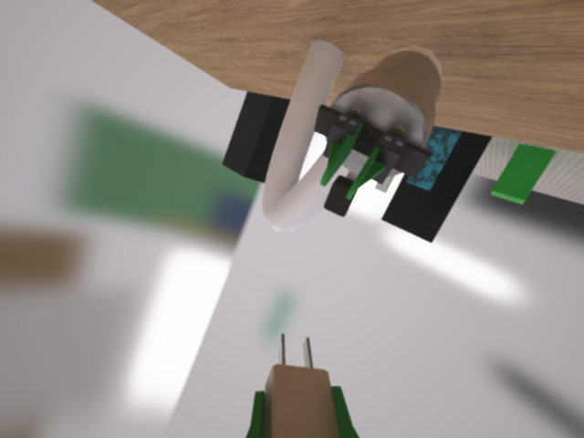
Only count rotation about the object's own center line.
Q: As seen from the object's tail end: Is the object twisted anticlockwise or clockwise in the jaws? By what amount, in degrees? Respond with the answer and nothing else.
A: 17 degrees clockwise

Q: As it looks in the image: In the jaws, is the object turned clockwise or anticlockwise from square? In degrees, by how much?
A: 17 degrees clockwise

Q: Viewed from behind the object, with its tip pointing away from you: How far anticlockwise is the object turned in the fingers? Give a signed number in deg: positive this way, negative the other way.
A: -17

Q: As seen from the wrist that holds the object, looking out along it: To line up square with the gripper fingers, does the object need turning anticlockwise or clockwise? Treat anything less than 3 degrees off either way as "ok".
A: anticlockwise
